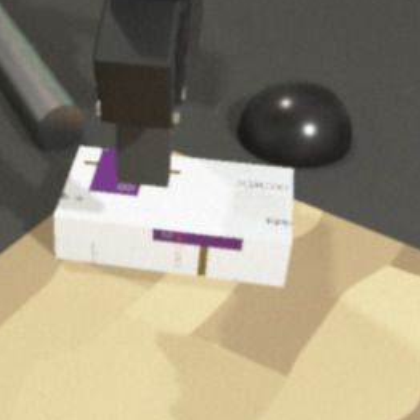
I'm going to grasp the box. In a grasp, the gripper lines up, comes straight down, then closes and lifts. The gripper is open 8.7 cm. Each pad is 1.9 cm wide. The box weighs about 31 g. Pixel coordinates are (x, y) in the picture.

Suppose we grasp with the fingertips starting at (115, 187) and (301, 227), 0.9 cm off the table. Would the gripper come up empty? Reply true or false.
true
